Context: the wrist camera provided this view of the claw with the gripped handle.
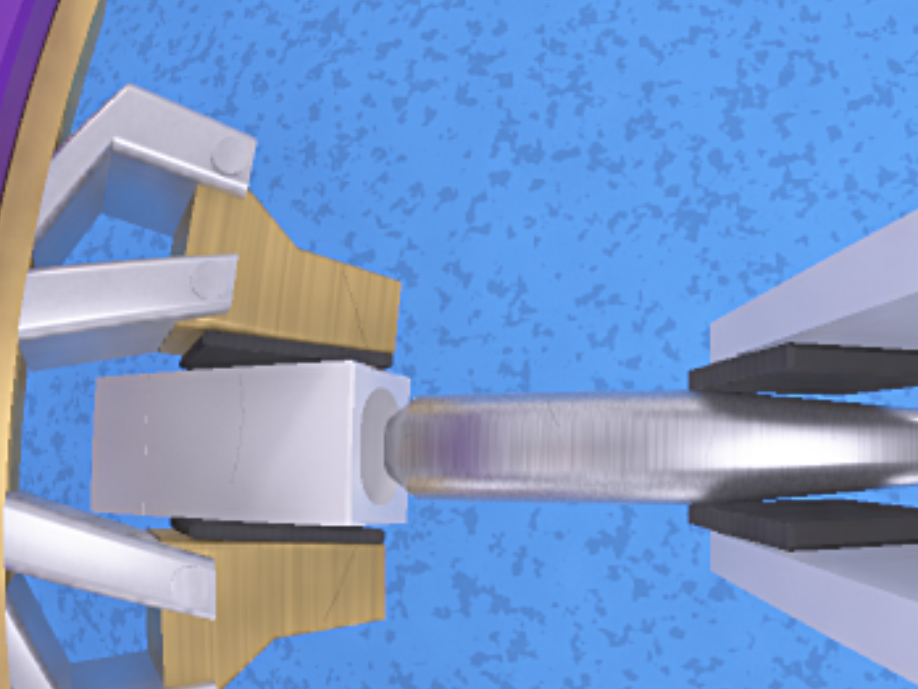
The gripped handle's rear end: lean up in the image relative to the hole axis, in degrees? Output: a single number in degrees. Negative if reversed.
-0.1
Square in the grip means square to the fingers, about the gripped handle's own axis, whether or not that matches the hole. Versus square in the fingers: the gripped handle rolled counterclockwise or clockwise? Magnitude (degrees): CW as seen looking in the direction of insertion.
3.2° clockwise
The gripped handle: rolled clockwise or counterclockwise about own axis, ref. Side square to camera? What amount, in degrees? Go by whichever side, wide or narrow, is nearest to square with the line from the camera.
3.2° clockwise
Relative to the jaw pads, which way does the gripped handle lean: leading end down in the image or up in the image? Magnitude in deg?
0.0°
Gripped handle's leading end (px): (394, 447)
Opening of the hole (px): (381, 446)
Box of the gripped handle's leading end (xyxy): [383, 416, 404, 478]
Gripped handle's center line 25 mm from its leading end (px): (582, 447)
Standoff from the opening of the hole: 2 mm
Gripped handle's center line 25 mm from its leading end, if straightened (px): (582, 447)
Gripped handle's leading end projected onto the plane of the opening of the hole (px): (379, 447)
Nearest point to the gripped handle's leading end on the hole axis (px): (395, 446)
